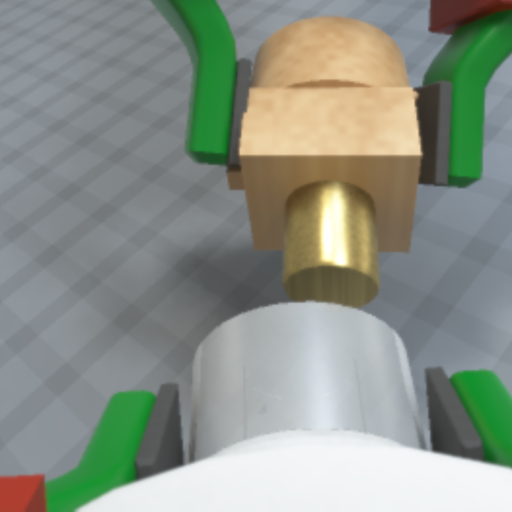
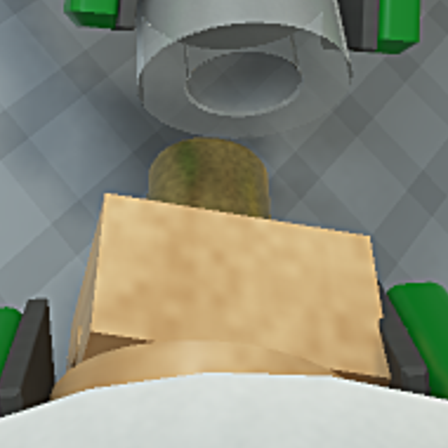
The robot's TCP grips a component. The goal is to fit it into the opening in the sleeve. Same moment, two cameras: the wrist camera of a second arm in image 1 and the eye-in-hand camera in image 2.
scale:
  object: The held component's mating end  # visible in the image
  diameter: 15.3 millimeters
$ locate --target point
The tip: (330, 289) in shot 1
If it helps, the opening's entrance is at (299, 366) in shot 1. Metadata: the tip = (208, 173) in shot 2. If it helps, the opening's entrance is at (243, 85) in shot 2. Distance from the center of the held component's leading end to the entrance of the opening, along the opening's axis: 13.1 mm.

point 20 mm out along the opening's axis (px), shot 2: (259, 224)
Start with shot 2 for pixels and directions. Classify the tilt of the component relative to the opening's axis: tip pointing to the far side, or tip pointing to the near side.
far side
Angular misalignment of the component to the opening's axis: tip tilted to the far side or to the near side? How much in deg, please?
10° to the far side
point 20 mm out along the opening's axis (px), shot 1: (290, 252)
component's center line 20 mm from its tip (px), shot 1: (329, 184)
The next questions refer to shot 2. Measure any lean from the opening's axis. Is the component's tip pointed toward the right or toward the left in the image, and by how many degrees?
Toward the right, 3°
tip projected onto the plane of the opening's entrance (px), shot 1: (341, 367)
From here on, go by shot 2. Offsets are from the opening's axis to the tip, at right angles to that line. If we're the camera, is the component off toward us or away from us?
toward us
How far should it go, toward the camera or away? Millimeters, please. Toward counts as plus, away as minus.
-1 mm
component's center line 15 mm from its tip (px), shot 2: (208, 282)
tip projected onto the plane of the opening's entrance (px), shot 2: (201, 85)
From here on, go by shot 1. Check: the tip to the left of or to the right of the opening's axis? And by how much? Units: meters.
0.006 m right
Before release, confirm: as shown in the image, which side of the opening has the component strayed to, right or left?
Right
